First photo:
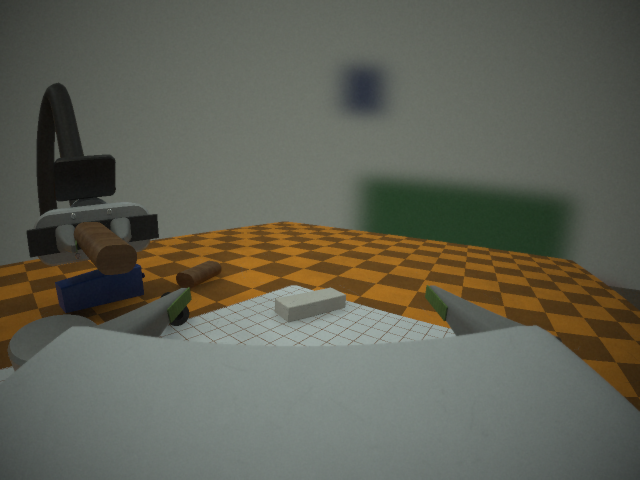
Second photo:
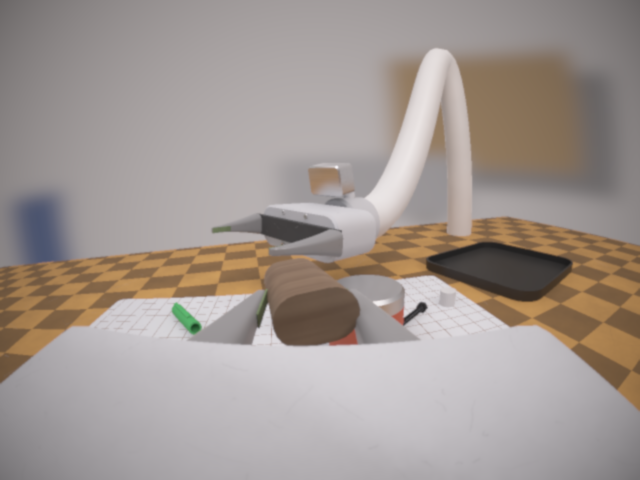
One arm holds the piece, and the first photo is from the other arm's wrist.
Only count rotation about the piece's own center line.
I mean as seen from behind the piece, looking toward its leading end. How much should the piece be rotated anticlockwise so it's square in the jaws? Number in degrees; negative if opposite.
-9.1
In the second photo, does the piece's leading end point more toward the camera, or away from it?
Away
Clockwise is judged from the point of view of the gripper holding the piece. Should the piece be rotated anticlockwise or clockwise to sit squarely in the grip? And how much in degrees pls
Clockwise, 9.1 degrees
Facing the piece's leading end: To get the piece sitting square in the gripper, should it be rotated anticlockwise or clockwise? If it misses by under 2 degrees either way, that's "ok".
Anticlockwise
